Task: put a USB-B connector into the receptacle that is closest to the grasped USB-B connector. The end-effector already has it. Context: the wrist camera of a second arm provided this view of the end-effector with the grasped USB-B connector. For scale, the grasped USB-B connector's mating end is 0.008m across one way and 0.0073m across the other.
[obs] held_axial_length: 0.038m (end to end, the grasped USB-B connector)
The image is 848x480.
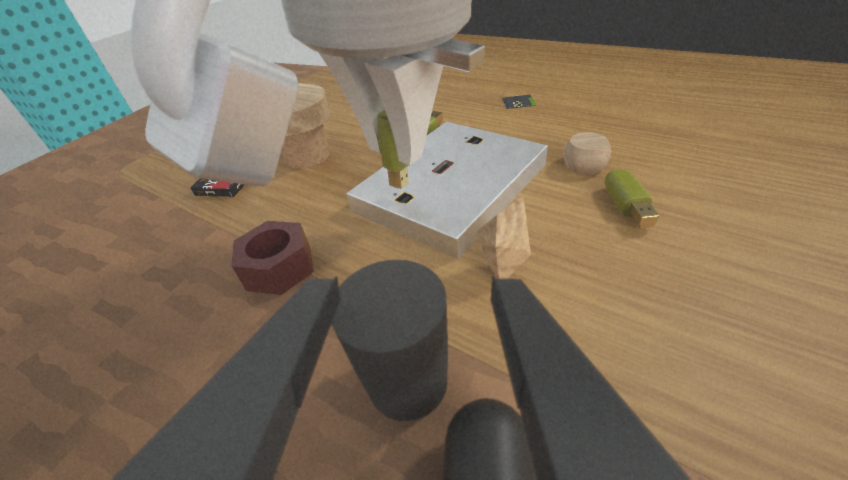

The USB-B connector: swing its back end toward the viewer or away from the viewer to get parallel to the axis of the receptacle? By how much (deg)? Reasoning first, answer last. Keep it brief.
If it were straight, the USB-B connector would be seen about 57° from end-on
It's seen about 54° from end-on
Its back end leans 57 - 54 = 3° toward the viewer, so its leading end points away from the viewer
So: 3 degrees away
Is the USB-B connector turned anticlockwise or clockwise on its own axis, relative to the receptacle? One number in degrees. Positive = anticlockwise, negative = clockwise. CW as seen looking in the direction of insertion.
-1
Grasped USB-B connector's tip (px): (399, 184)
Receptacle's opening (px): (404, 198)
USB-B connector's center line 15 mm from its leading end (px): (397, 158)
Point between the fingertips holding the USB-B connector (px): (395, 154)
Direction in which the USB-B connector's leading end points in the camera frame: [0.05, 0.72, 0.69]
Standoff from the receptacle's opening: 9.1 mm
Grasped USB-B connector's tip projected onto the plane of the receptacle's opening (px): (402, 198)
